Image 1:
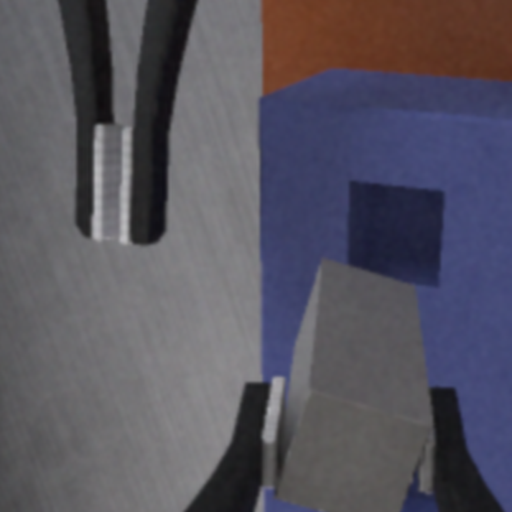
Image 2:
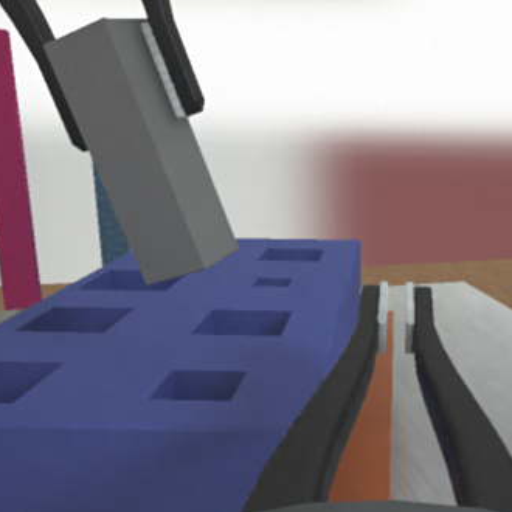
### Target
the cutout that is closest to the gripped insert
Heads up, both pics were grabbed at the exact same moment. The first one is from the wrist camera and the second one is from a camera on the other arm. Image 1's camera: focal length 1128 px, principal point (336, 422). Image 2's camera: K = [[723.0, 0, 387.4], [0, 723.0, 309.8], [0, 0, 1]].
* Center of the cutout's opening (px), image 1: (394, 234)
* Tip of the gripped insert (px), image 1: (354, 314)
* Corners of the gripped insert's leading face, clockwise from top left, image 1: (322, 257), (415, 285), (384, 370), (295, 343)
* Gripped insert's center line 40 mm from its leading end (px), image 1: (352, 430)
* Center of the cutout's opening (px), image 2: (200, 384)
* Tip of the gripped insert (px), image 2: (194, 267)
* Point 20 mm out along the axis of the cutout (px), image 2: (194, 292)
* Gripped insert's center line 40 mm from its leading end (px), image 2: (115, 75)
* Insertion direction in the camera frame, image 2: [-0.01, 0.96, 0.27]
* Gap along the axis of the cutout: 23.8 mm
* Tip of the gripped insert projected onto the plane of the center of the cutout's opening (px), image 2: (200, 374)
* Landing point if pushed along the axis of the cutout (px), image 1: (400, 269)

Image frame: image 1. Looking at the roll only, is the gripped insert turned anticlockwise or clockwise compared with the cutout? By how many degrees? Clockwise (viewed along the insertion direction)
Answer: Clockwise, 16°

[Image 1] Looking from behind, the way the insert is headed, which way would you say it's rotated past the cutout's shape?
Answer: Clockwise.

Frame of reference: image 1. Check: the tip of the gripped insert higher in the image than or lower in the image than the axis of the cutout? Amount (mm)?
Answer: Lower, 6.0 mm

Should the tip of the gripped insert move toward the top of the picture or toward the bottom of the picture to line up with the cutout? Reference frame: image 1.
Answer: Up

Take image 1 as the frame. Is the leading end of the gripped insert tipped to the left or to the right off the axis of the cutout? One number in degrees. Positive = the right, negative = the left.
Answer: -19

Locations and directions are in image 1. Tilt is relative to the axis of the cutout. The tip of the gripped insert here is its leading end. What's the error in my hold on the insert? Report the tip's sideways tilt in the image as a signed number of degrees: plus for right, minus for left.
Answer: -19°

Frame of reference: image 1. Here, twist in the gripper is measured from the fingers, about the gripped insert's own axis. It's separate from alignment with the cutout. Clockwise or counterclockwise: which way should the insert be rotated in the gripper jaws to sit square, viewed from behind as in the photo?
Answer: Counterclockwise

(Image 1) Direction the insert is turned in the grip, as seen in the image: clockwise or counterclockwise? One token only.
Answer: clockwise
